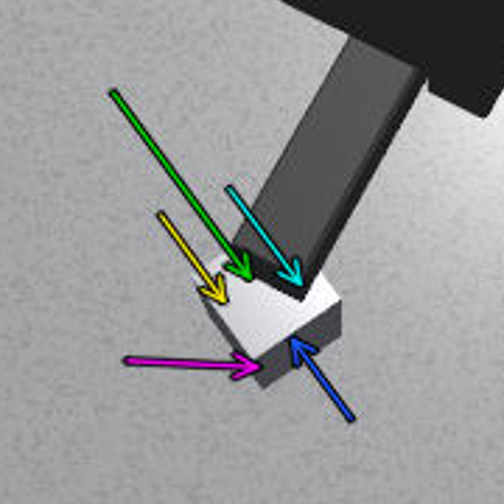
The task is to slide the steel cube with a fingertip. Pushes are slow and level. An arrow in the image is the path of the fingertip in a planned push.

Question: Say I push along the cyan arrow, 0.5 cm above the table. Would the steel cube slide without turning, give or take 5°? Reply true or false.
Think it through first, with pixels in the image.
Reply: The push goes from (229, 188) to (300, 283).
In the image, it goes mostly down.
The center of mass is at (270, 307). Projected to the push's height, it's at (272, 316).
The push's line passes right of the center of mass.
Pushing down, right of the center of mass, turns it clockwise.
Answer: false
